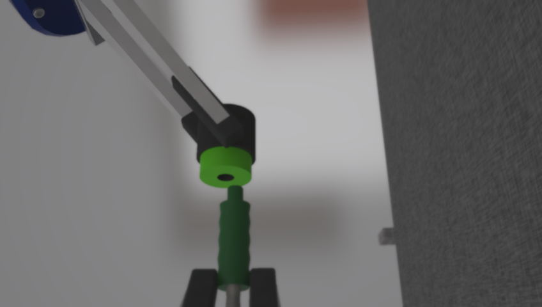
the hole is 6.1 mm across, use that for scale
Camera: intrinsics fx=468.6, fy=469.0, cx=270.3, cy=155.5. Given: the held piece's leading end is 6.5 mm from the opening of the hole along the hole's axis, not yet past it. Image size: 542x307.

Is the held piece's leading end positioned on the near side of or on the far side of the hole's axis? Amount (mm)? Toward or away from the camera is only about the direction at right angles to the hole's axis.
5.3 mm to the near side

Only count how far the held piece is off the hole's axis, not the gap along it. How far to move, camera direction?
5.3 mm away from the camera.

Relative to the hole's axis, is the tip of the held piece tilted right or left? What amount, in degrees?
0.2° right

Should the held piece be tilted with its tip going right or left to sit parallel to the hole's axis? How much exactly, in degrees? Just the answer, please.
0.2° left

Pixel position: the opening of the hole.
(225, 177)

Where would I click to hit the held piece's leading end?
(235, 188)

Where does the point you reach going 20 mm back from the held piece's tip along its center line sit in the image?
(234, 246)

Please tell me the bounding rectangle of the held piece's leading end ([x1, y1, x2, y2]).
[227, 184, 243, 192]

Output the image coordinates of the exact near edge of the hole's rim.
(225, 173)

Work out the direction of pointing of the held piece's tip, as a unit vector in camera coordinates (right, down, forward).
[-0.02, -0.86, 0.51]

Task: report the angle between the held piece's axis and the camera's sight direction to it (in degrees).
63.3

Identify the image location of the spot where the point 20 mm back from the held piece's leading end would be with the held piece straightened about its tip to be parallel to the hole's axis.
(234, 247)

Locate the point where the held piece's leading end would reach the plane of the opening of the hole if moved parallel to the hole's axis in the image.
(235, 170)

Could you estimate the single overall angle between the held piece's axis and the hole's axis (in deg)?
2.0
